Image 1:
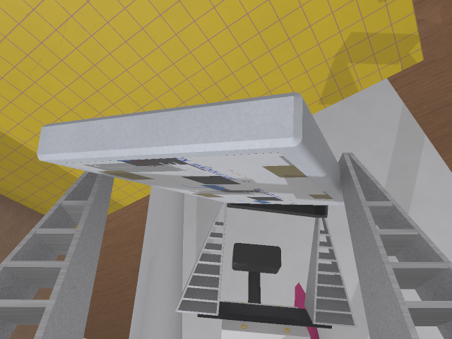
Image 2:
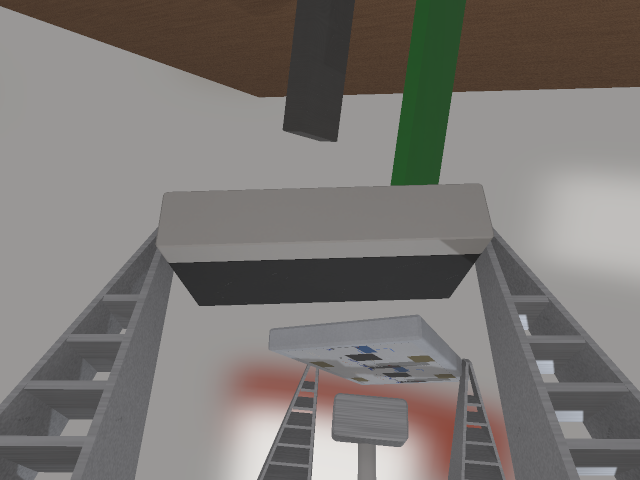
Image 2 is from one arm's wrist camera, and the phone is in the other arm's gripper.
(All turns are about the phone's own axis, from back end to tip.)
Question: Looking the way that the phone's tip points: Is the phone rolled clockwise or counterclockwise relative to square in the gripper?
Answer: Clockwise
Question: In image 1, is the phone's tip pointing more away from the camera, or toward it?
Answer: Away
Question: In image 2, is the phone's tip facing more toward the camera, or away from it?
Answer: Toward
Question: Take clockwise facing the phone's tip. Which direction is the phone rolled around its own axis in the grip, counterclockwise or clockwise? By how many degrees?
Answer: Counterclockwise, 4°
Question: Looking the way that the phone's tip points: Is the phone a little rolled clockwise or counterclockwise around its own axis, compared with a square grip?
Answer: Clockwise
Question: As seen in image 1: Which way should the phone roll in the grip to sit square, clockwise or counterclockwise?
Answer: Counterclockwise
